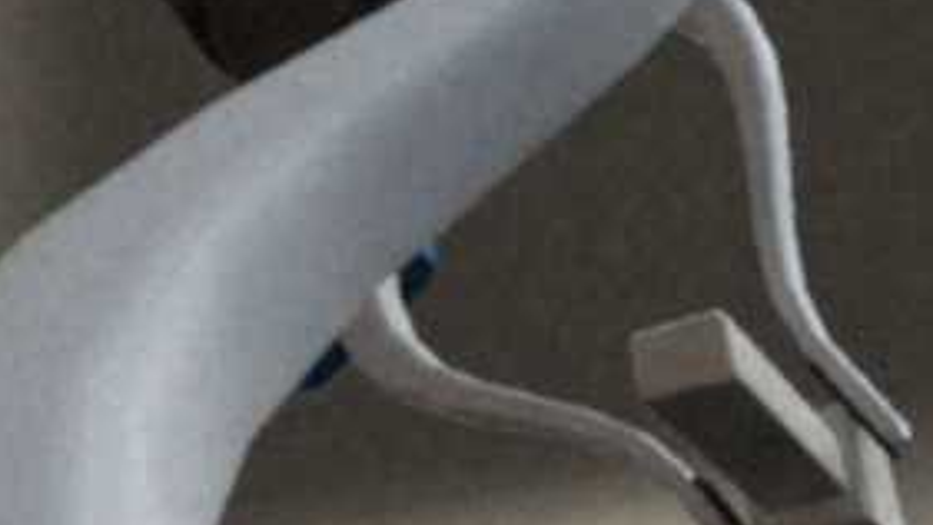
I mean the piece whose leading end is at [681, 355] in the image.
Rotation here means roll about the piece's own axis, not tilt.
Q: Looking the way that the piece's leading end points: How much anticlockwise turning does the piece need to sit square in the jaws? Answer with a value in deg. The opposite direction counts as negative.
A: -28
